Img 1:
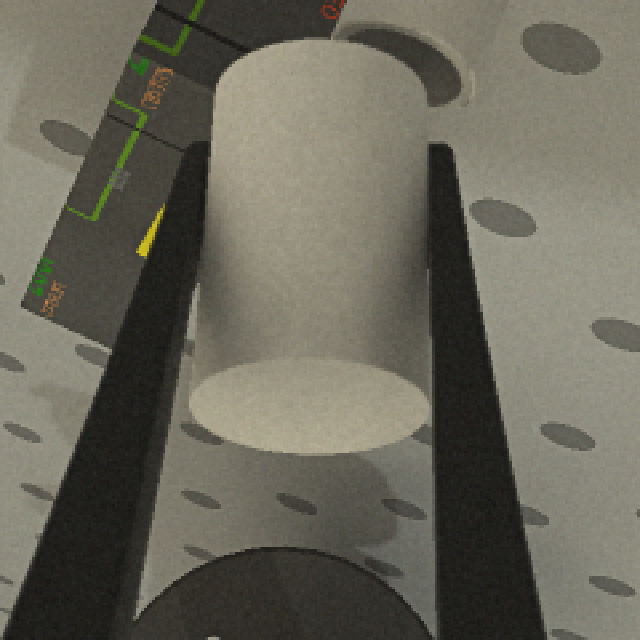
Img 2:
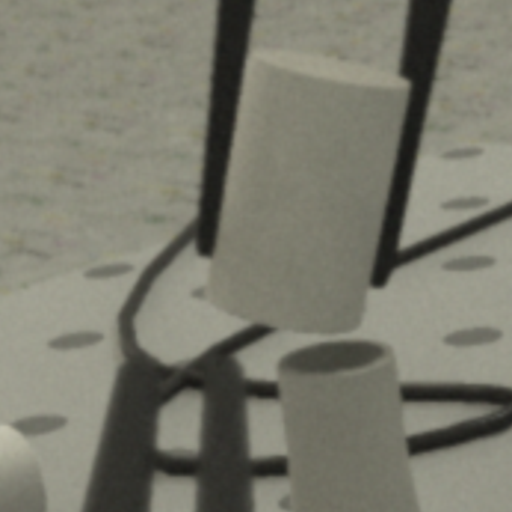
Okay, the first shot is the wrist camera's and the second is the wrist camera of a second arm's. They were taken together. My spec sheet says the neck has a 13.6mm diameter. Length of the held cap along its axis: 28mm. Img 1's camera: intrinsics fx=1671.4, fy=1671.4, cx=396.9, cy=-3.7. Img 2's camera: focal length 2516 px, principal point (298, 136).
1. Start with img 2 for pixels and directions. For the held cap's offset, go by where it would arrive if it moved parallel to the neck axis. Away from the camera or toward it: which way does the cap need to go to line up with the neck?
toward
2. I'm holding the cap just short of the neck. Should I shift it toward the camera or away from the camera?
I should shift it toward the camera.
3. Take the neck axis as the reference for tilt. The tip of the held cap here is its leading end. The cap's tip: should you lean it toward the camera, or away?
away
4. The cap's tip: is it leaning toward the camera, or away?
toward
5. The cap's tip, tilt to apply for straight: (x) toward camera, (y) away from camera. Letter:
y
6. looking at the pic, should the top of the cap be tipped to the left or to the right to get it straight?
left
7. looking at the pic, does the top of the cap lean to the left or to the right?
right
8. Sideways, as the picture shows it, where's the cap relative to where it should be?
Too far left
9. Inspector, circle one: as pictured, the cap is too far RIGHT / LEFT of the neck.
Left
